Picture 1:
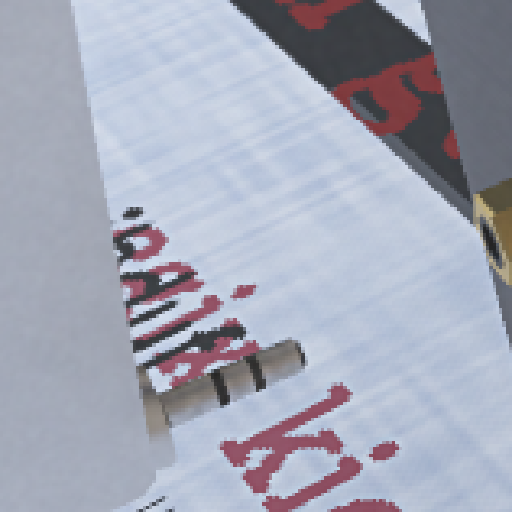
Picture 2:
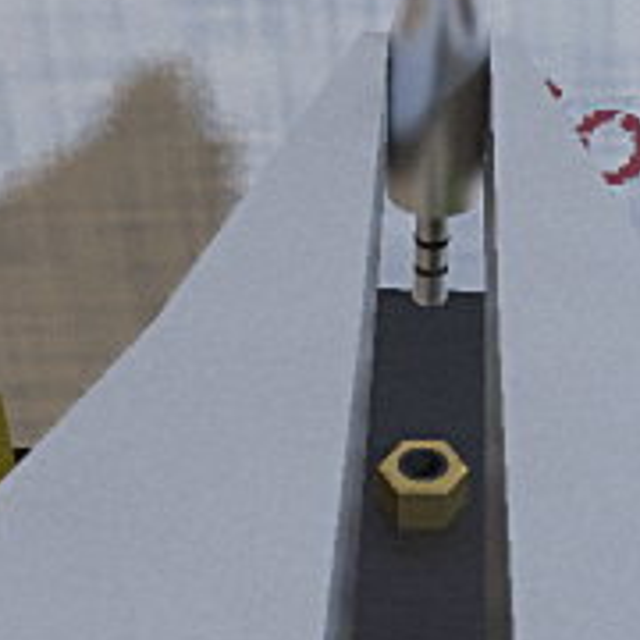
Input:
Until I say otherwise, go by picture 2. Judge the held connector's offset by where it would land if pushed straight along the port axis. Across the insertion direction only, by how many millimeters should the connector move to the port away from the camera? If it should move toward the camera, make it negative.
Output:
-2.7 mm
